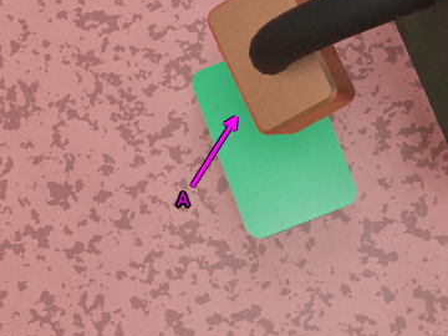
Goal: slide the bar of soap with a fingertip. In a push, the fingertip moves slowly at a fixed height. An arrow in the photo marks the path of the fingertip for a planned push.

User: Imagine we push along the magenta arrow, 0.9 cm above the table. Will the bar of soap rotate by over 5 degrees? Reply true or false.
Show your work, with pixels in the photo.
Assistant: The push goes from (192, 185) to (235, 118).
In the photo, it goes mostly up.
The center of mass is at (274, 140).
The push's line passes left of the center of mass.
Pushing up, left of the center of mass, turns it clockwise.
Answer: true
